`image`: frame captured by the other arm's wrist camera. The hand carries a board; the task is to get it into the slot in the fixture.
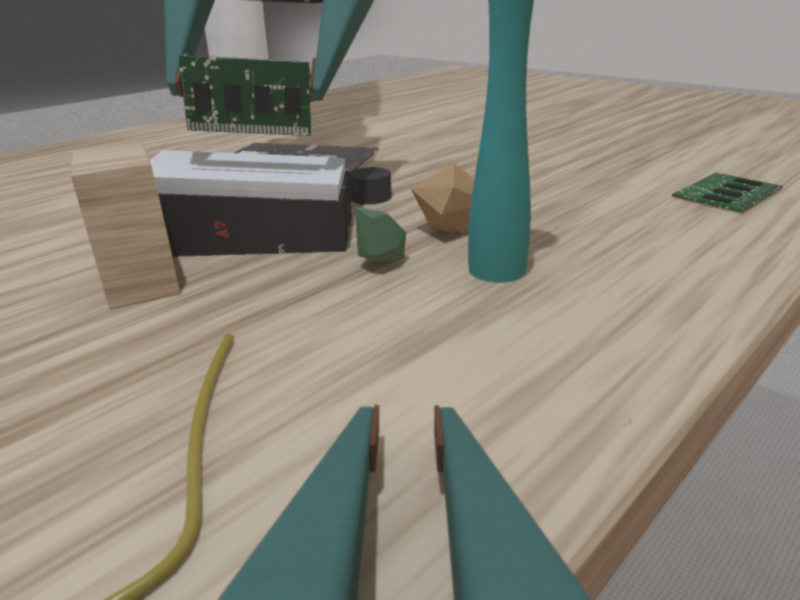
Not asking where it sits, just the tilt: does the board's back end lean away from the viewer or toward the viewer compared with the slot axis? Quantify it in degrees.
0 degrees
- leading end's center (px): [249, 132]
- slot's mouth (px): [252, 171]
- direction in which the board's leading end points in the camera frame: [-0.05, 0.88, 0.48]
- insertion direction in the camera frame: [-0.05, 0.88, 0.47]
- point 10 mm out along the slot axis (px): [250, 151]
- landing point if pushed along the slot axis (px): [252, 171]
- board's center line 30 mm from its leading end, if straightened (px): [244, 67]
